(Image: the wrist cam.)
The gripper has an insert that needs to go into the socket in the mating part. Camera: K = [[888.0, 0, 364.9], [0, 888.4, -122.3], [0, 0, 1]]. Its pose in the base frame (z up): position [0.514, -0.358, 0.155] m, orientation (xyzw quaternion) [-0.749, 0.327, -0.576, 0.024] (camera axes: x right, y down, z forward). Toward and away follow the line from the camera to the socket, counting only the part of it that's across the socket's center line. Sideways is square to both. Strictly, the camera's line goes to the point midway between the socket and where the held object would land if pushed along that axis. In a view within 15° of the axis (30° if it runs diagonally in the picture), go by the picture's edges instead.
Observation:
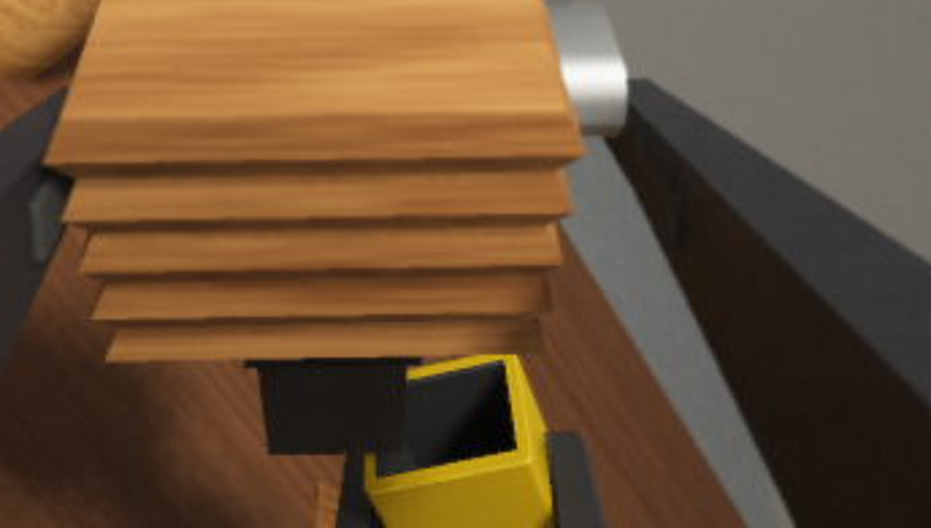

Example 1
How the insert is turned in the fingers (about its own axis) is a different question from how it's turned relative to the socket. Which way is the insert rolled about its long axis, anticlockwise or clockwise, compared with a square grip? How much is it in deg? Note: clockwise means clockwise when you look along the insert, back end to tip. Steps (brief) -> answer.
Across its tip, its midline runs from (275, 413) to (397, 410)
Square in the fingers, that would run from (275, 413) to (397, 410)
So it's rolled about 0°
Final answer: 0°
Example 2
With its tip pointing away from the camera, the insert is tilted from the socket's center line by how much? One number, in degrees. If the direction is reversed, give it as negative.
16
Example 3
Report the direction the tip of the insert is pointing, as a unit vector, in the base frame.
[0.10, -0.84, -0.53]
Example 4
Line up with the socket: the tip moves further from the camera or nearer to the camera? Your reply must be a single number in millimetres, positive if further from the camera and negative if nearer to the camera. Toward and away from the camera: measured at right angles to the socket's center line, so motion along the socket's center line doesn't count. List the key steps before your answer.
Tip at (336, 412), socket at (442, 416)
Gap along the axis ≈ 6.9 mm
Pushed straight in, it lands at (349, 435)
Its miss has a component of 37.4 px further from the camera
Scale that way ≈ 5.2 px/mm
Offset = 37.4 / 5.2 = 7.2 mm
Final answer: -7.2
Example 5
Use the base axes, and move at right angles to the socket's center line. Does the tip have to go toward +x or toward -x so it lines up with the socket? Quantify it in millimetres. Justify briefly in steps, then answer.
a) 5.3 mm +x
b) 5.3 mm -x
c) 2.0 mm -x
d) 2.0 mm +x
Move to the right ≈ 15.6 mm, along [0.52, -0.18, 0.83]
Move further from the camera ≈ -7.2 mm, along [0.85, 0.11, -0.51]
x: 15.6 × 0.52 + -7.2 × 0.85 = 2.0 mm
Final answer: d
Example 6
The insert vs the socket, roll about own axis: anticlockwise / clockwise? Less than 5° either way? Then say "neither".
neither
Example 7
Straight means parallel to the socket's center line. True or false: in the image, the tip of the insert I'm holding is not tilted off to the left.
False
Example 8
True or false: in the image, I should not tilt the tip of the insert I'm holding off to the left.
True
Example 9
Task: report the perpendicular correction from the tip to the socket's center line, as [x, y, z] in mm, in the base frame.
[2.0, -3.7, 16.6]
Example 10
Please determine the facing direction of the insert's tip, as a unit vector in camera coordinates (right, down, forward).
[0.00, 0.83, 0.56]
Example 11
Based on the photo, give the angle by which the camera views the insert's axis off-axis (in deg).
25
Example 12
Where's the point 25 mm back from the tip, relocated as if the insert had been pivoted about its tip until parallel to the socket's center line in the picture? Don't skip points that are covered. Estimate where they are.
(285, 318)
